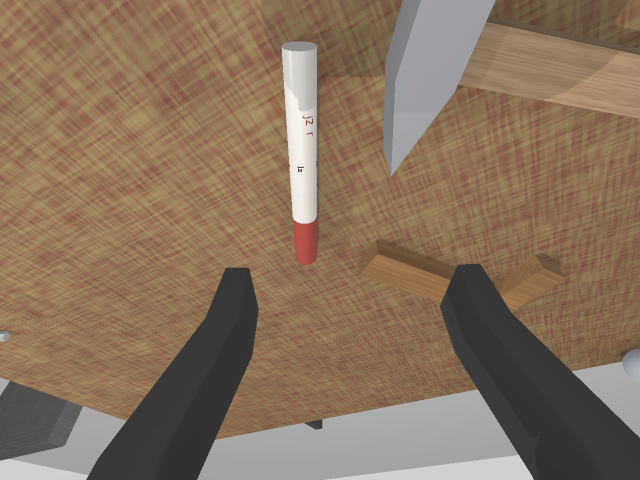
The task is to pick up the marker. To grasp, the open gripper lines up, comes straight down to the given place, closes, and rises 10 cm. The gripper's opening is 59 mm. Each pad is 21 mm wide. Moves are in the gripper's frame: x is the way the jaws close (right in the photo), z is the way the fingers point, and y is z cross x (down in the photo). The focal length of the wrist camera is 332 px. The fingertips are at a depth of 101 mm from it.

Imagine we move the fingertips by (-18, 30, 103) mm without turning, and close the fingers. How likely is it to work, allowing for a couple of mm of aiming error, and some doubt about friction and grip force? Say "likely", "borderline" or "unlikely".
borderline

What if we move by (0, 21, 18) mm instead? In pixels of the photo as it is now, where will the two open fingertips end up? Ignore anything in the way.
(268, 285) and (419, 283)

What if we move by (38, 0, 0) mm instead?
(380, 288) and (572, 285)
